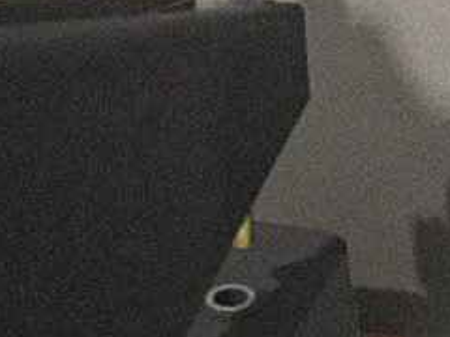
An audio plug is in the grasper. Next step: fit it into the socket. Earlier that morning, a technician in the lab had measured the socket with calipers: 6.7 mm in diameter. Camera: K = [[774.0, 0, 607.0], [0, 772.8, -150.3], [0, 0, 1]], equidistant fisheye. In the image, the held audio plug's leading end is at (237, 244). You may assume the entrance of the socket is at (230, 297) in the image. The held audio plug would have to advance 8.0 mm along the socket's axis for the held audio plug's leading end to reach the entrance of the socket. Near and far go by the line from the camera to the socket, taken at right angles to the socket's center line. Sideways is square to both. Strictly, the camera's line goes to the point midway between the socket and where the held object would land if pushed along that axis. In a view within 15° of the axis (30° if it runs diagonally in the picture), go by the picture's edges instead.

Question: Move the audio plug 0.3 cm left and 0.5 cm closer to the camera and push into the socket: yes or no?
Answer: No. Swing the audio plug's tail end 5° left, pivoting on its tip. Then make that move, and guide it straight in.
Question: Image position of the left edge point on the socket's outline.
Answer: (212, 299)
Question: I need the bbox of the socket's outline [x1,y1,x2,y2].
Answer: [212, 288, 248, 307]
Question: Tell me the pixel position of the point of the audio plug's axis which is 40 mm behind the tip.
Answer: (230, 33)
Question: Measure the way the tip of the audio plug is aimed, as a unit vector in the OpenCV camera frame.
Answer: [-0.09, 1.00, -0.01]
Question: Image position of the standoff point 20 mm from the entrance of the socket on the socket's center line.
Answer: (212, 199)
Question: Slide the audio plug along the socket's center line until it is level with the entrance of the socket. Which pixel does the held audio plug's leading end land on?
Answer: (244, 281)
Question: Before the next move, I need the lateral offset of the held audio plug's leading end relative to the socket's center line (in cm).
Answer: 0.6 cm
